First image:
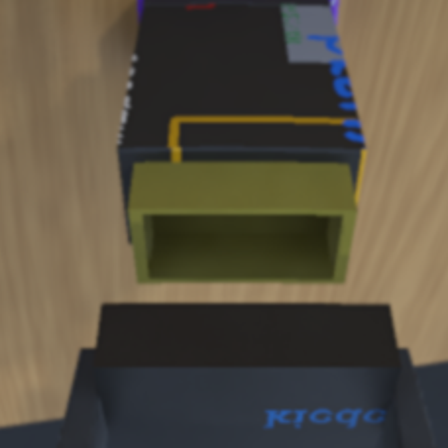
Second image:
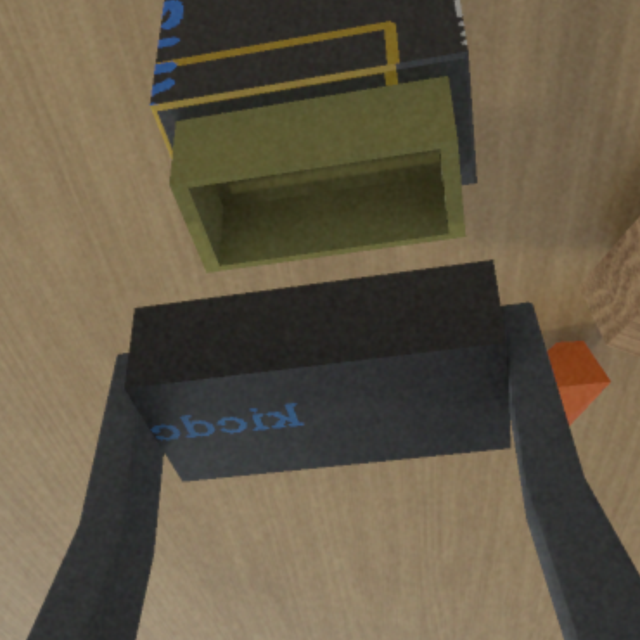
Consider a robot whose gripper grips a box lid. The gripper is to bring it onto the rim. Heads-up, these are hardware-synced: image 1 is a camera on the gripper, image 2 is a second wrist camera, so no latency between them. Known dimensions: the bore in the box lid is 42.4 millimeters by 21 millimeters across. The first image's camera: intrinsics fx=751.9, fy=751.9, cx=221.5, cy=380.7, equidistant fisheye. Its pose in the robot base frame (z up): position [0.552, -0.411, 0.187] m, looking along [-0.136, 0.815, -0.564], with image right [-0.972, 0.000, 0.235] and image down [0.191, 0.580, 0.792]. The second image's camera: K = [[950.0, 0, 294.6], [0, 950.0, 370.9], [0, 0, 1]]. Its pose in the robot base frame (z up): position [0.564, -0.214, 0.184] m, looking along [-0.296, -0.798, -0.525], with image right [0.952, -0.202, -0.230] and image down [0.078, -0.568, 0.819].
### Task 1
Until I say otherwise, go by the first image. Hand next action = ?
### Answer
It's lined up and straight, so guide it straight on.
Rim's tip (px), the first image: (242, 247)
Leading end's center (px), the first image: (244, 348)
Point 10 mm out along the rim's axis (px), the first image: (243, 287)
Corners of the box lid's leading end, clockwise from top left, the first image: (101, 301), (389, 302), (367, 388), (117, 388)
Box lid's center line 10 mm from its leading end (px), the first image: (245, 398)
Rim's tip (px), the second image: (322, 211)
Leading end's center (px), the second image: (325, 339)
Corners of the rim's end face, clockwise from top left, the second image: (169, 184), (457, 139), (465, 237), (206, 273)
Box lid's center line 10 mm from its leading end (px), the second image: (326, 402)
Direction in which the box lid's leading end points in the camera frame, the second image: [0.00, -0.81, 0.58]
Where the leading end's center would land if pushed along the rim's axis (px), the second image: (322, 211)
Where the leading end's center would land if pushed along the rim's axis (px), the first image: (242, 247)
